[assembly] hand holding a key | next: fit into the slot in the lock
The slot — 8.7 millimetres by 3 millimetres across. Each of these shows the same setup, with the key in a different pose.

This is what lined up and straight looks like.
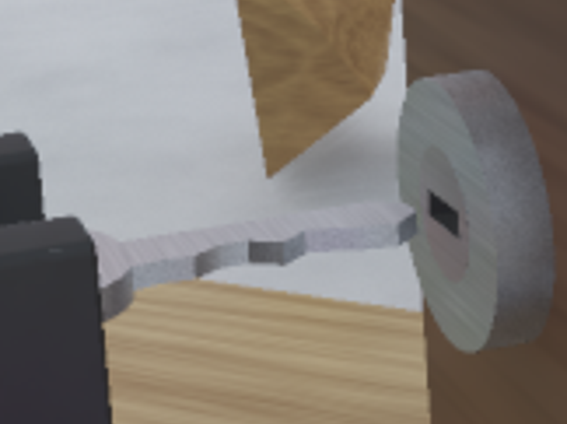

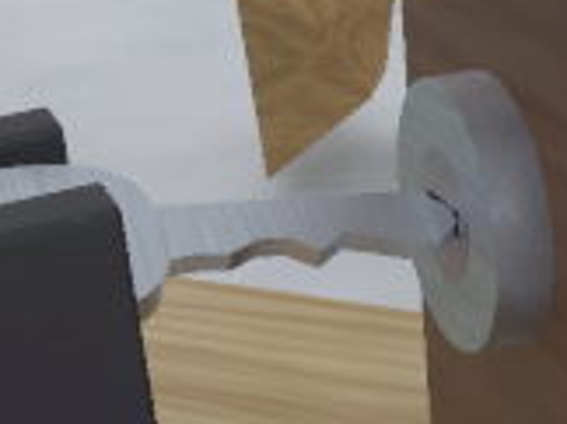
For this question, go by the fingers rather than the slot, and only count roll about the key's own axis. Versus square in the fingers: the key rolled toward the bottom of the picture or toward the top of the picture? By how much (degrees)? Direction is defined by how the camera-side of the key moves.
24° down
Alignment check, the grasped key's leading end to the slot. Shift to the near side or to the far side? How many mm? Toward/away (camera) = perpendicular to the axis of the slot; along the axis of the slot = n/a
2.7 mm to the far side
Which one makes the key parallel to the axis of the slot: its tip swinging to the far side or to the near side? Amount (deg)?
2° to the near side
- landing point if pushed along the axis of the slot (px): (454, 223)
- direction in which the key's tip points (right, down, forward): [0.97, -0.02, 0.24]
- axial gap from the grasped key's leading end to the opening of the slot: 0.3 mm

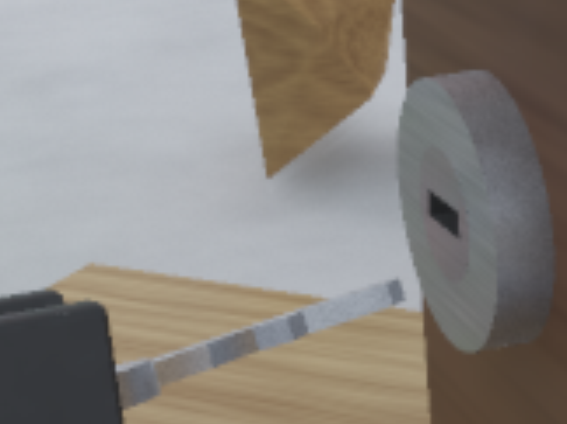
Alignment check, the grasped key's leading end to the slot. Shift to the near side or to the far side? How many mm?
9.2 mm to the near side
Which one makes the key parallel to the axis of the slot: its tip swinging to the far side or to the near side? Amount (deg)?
11° to the near side
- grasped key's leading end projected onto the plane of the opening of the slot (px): (429, 284)
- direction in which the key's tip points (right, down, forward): [0.88, -0.19, 0.43]
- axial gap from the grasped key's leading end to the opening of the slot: 3.6 mm

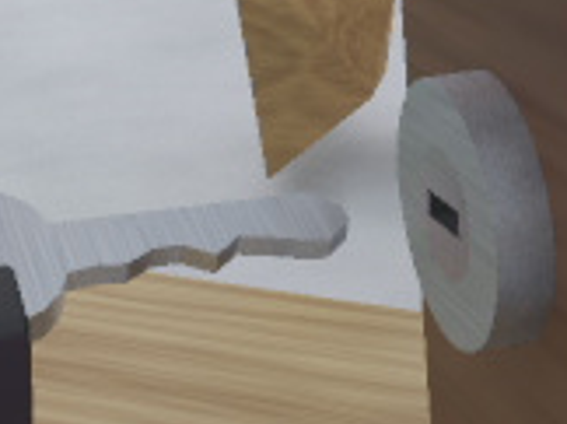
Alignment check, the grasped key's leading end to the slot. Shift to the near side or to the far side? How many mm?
1.6 mm to the near side
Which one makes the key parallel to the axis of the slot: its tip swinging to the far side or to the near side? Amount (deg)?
5° to the near side
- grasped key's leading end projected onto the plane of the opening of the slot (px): (437, 206)
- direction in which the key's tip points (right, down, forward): [0.95, -0.06, 0.30]
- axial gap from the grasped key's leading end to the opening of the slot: 10.2 mm

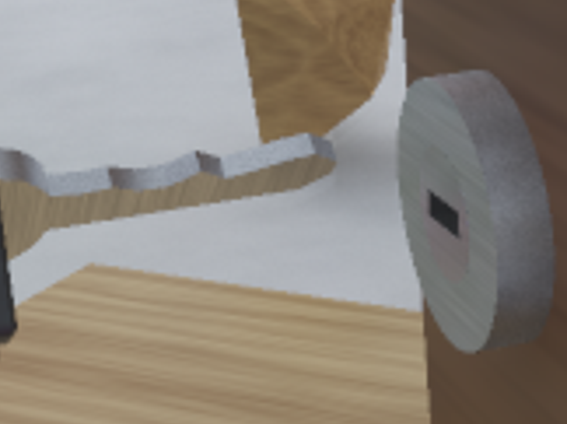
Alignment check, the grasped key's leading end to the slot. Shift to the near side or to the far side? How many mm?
1.2 mm to the near side
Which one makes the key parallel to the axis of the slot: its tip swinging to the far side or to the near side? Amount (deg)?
2° to the near side
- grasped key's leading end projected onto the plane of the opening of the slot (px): (427, 141)
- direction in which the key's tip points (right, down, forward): [0.96, -0.11, 0.27]
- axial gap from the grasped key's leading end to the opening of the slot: 10.5 mm

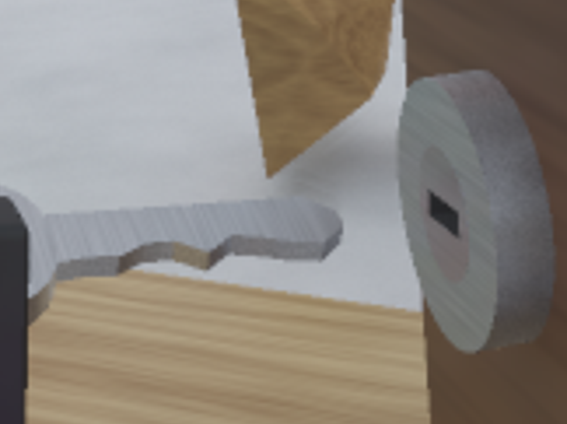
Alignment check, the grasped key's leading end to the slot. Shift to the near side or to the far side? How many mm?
1.2 mm to the near side
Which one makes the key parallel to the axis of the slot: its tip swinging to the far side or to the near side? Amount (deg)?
4° to the near side
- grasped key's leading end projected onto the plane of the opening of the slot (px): (439, 210)
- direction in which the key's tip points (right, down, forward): [0.96, -0.02, 0.28]
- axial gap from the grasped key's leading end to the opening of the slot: 11.0 mm

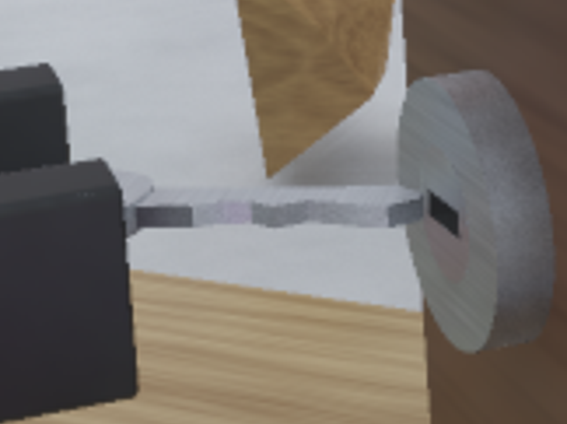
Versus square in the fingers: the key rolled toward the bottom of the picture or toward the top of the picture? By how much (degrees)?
10° up
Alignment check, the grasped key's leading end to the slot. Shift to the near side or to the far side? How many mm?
4.5 mm to the near side
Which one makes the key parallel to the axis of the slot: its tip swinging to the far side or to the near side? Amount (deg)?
27° to the far side
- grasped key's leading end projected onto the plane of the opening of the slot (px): (428, 205)
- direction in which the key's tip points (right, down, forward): [0.97, -0.05, -0.26]
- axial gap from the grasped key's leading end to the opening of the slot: 0.8 mm

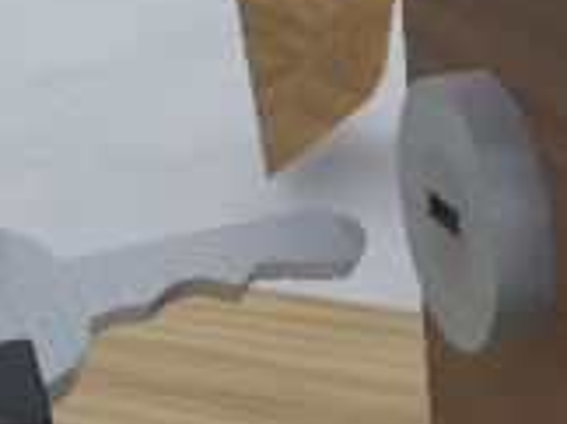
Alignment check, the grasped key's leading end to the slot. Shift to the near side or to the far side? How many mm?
7.3 mm to the far side
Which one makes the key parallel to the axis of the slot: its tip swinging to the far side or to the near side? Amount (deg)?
10° to the near side
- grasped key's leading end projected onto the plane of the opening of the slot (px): (468, 217)
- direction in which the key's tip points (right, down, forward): [0.91, -0.12, 0.41]
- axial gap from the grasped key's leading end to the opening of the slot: 11.4 mm
